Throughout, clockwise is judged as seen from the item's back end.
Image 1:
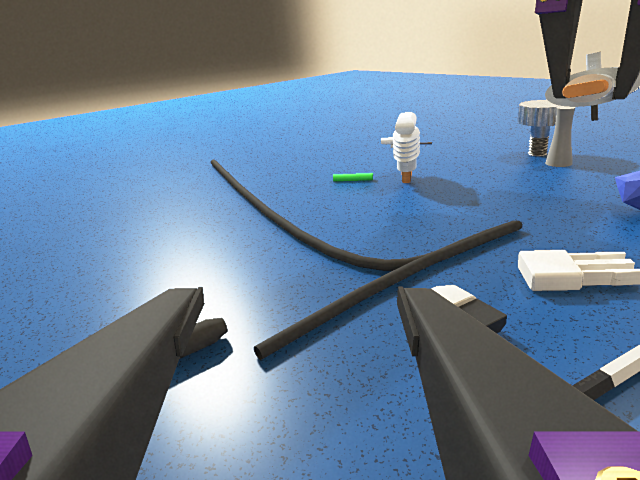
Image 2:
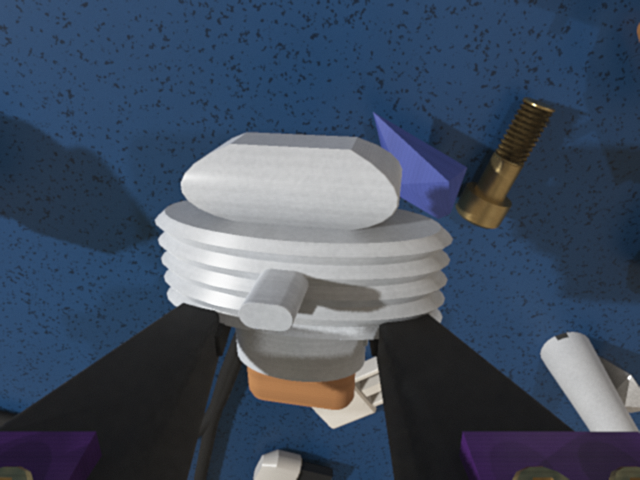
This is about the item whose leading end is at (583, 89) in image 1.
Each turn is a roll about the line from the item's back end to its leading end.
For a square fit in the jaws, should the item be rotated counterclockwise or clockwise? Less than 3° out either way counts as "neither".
counterclockwise

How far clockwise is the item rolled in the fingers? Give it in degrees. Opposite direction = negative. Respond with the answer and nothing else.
+11

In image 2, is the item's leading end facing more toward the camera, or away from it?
away
